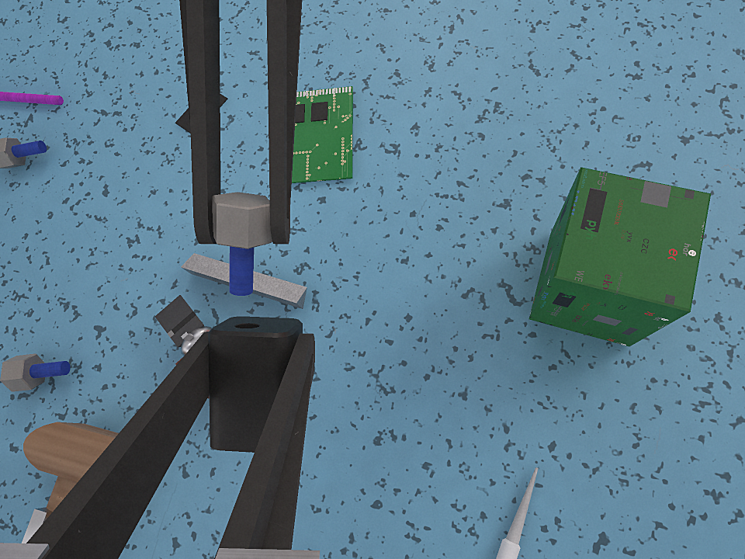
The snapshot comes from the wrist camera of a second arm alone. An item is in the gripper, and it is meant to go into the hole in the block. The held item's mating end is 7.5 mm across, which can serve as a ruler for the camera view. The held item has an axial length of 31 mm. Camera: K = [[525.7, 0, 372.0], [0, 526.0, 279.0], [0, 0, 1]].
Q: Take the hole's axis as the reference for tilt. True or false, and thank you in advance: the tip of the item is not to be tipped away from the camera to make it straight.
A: True
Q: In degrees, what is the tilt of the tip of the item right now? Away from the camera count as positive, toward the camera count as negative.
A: +16°
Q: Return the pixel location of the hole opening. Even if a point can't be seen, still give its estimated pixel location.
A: (247, 325)
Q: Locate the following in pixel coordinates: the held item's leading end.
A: (241, 291)
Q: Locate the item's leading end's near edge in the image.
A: (241, 295)
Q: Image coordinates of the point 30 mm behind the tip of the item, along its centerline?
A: (242, 201)
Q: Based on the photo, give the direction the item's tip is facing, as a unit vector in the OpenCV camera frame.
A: [-0.11, 0.92, 0.37]
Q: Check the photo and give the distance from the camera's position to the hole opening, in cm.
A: 17.8 cm
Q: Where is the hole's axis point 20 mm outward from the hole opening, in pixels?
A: (247, 265)
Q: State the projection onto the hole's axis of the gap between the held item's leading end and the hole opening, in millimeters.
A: 11.5 mm
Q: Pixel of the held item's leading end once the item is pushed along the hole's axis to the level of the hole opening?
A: (241, 325)
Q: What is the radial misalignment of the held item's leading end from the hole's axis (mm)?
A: 1.9 mm
